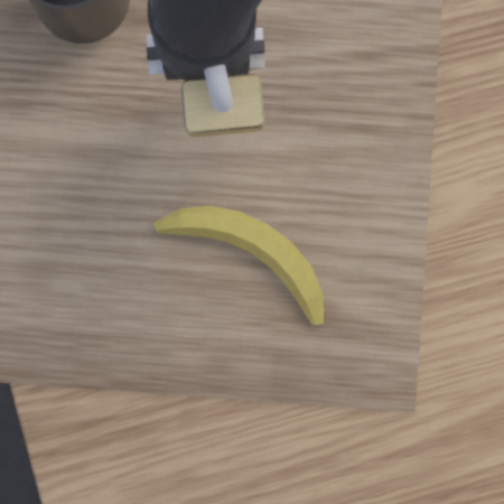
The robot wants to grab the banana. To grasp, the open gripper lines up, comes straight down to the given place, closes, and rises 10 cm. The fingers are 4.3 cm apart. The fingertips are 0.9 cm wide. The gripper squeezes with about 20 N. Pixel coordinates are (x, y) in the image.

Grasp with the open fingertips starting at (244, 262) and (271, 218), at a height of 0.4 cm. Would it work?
Yes
